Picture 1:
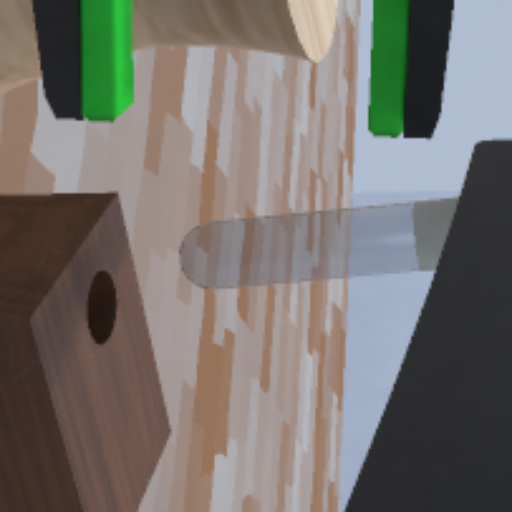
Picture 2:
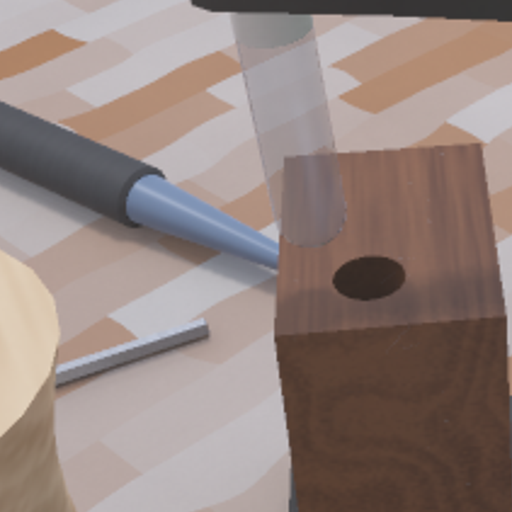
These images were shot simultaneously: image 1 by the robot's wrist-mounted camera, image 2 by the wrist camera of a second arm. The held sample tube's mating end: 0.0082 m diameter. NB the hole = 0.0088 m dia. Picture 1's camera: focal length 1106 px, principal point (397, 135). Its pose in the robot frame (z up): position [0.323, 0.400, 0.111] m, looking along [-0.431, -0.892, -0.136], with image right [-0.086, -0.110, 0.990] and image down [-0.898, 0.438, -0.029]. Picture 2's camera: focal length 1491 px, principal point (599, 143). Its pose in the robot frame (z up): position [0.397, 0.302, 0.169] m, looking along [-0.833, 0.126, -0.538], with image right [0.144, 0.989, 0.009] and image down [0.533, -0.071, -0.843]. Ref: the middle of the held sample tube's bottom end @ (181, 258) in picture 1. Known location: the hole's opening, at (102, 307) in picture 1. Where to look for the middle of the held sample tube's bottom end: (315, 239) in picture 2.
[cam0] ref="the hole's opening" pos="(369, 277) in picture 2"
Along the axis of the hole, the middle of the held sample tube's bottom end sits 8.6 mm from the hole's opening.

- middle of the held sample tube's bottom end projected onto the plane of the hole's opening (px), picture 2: (322, 297)
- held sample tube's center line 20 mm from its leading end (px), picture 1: (344, 243)
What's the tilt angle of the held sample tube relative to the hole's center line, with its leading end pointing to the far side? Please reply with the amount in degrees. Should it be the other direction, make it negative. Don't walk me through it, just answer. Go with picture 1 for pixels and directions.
-1.1
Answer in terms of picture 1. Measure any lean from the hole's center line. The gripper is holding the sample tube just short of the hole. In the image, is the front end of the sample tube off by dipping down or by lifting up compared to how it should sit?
down
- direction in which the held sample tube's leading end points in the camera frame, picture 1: [-0.99, 0.10, 0.11]
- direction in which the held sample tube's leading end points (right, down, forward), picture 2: [0.04, 0.81, 0.59]
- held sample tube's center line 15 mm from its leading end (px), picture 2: (294, 134)
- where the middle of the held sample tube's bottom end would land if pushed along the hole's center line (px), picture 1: (113, 259)
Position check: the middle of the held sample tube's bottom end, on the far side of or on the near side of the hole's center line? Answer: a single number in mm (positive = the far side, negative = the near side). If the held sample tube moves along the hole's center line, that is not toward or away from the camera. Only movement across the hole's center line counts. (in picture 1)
2.9
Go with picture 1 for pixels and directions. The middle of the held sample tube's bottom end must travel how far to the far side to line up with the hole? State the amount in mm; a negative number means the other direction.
-2.9
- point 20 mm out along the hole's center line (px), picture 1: (267, 306)
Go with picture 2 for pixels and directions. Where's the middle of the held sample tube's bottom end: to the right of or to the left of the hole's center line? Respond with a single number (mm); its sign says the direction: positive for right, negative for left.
-5.8
